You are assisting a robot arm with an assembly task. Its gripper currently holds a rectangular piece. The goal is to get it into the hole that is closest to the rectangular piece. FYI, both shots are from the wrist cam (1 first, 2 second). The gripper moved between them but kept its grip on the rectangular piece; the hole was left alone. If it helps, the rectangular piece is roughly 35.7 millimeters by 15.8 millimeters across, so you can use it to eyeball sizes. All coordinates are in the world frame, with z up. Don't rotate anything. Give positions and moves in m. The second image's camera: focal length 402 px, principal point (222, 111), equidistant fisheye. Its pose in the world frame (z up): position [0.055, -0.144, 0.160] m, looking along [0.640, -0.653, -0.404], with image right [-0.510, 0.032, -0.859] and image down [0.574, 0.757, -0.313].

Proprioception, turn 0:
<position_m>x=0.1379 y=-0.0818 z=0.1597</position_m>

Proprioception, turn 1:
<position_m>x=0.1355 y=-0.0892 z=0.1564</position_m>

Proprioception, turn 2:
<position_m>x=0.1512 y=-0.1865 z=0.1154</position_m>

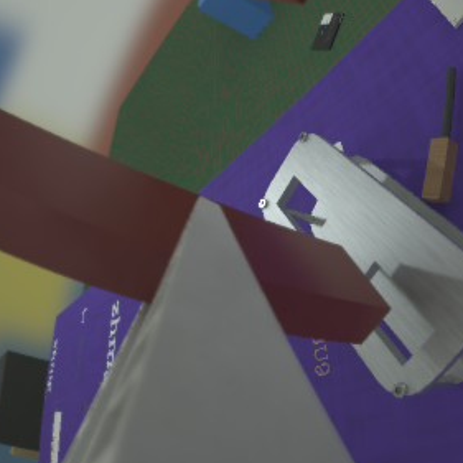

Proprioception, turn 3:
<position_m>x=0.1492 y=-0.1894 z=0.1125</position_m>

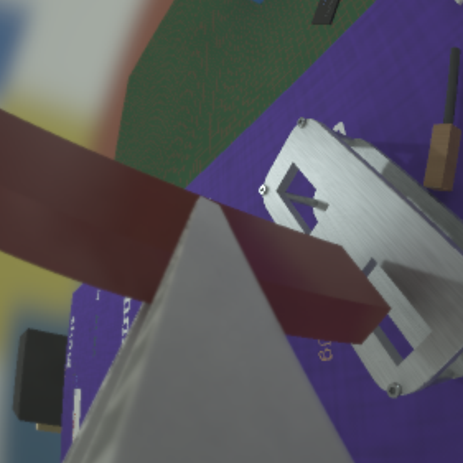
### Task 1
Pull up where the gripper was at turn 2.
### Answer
x=0.1512 y=-0.1865 z=0.1154

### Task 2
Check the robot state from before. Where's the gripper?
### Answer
x=0.1492 y=-0.1894 z=0.1125
